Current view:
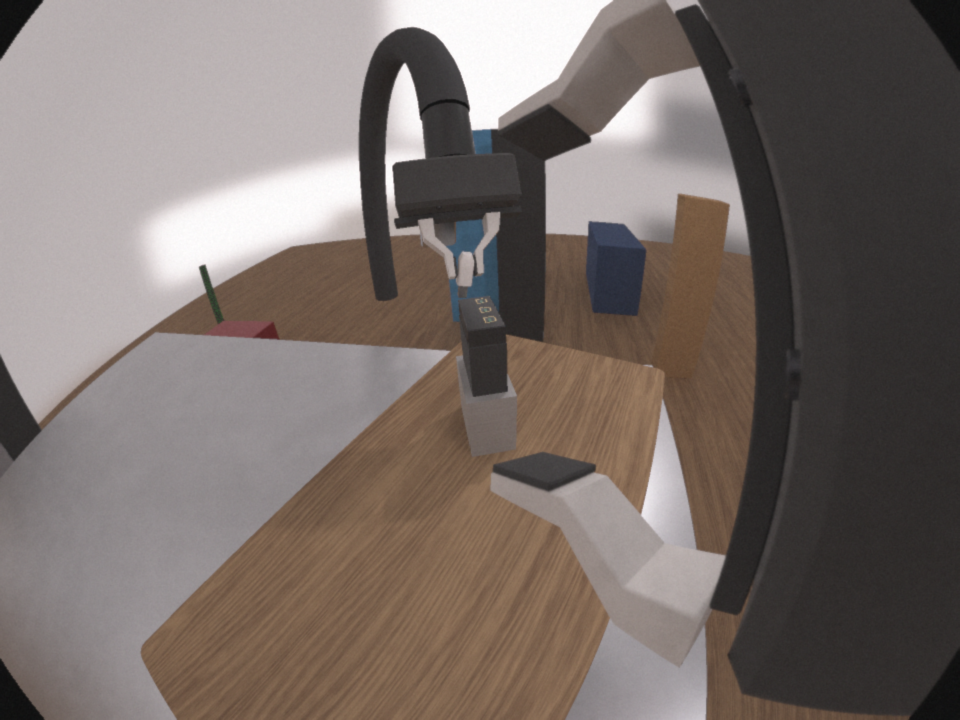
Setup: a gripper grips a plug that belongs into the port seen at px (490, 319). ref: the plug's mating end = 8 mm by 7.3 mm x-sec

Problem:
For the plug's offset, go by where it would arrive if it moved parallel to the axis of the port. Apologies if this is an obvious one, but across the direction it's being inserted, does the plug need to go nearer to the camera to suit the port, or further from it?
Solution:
nearer

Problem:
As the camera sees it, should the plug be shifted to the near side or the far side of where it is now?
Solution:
the near side

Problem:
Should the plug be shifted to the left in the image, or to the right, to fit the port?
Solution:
It should be shifted to the right.

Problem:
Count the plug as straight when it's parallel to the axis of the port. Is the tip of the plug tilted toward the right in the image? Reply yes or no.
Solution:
no

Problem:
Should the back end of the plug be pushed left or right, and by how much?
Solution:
Left, 10°

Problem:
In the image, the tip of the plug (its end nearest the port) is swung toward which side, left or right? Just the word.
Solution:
left
